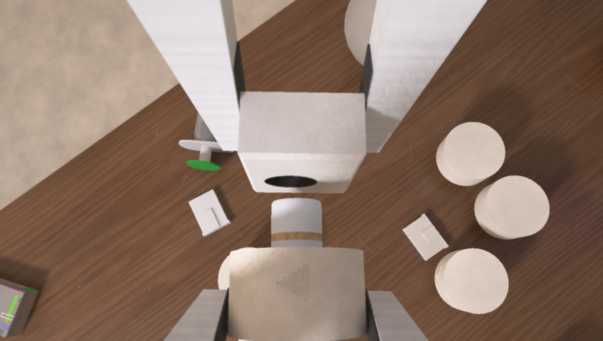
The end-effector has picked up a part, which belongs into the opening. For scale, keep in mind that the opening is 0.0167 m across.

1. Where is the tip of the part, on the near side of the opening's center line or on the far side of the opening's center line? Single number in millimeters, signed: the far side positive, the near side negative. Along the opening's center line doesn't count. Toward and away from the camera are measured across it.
1.5

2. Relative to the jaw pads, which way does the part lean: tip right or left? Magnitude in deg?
1.1 deg left

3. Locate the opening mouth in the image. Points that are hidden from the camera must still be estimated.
(290, 181)

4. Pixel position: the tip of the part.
(296, 202)

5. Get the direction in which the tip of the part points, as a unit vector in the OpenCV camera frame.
[-0.01, -0.97, 0.25]

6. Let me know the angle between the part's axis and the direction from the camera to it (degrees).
79.5

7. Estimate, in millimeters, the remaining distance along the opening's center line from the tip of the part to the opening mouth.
6.2 mm

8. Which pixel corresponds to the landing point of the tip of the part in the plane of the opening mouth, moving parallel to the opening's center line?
(296, 183)

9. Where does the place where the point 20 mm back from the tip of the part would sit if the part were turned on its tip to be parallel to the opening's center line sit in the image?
(295, 268)

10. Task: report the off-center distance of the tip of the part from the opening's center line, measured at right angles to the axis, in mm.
2.4
